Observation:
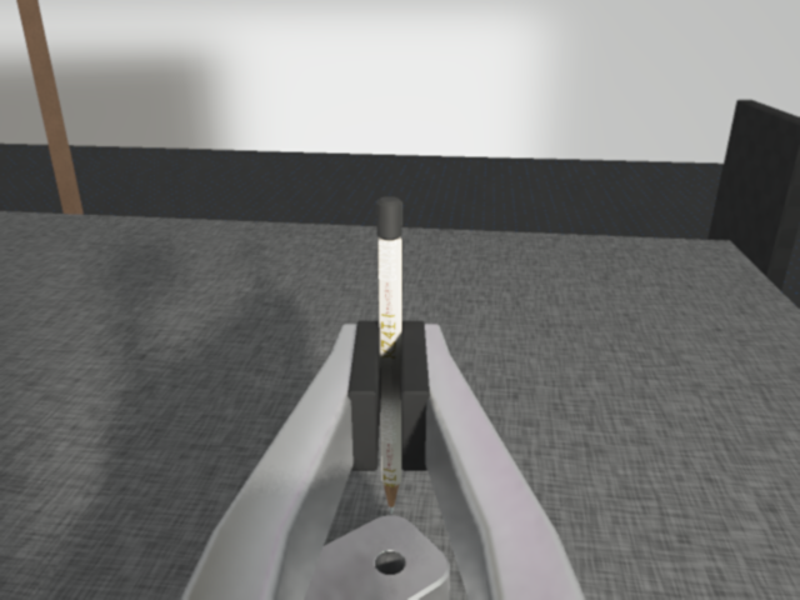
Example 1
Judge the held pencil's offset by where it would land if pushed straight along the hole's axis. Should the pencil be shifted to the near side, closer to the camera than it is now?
Yes
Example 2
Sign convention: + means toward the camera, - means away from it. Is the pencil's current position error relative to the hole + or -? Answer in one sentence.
The error is -.
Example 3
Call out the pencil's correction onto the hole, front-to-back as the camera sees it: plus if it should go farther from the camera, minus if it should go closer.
-12.4 mm
